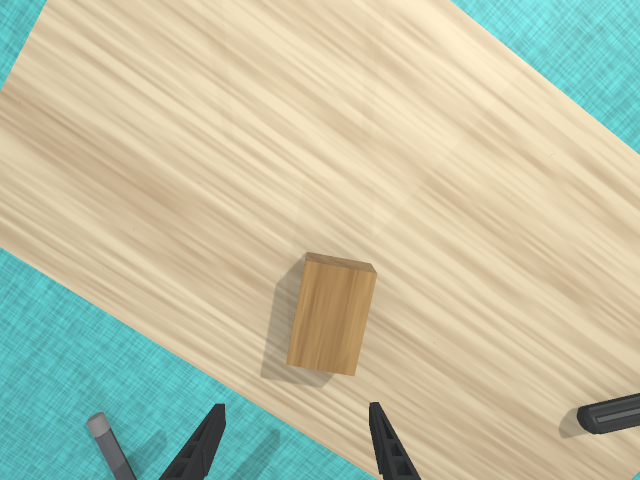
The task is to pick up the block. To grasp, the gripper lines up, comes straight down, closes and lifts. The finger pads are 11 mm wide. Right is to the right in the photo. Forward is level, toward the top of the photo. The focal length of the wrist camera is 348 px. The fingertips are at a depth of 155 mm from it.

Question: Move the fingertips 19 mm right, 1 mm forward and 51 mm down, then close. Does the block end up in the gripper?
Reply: Yes.
